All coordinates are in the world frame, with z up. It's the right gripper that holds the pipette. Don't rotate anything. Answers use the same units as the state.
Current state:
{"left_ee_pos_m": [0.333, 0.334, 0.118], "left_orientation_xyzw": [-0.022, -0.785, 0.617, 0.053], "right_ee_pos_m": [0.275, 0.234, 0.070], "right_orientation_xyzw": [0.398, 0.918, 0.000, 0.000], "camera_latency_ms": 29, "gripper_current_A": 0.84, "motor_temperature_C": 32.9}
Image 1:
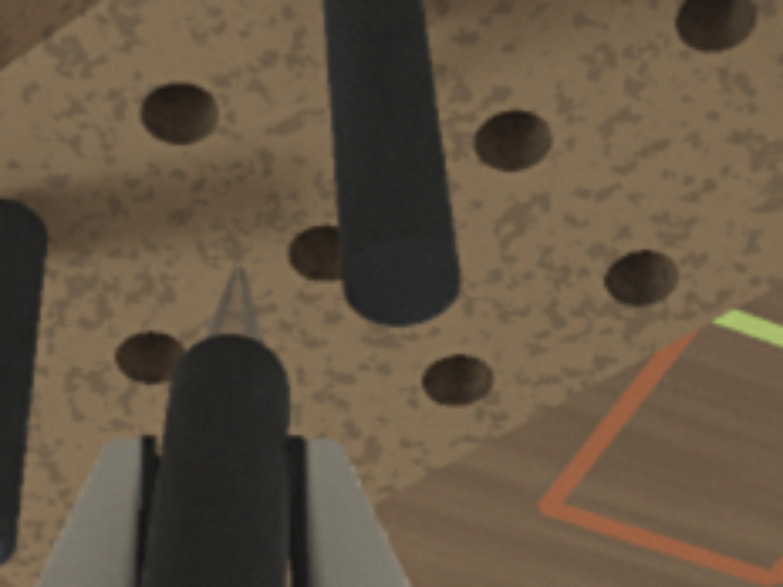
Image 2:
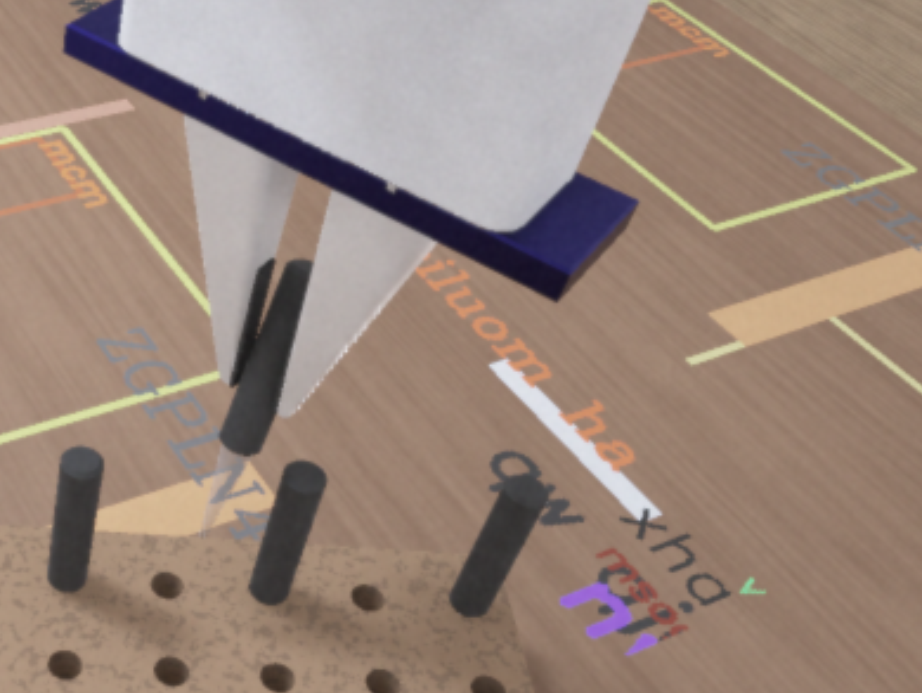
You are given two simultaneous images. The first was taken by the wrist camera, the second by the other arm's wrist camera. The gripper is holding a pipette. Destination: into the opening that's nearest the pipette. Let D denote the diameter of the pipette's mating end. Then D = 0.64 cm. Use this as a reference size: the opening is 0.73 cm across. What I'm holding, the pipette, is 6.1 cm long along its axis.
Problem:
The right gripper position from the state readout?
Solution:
[0.275, 0.234, 0.070]

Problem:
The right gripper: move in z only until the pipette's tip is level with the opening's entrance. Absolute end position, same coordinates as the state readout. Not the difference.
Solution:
[0.275, 0.234, 0.048]
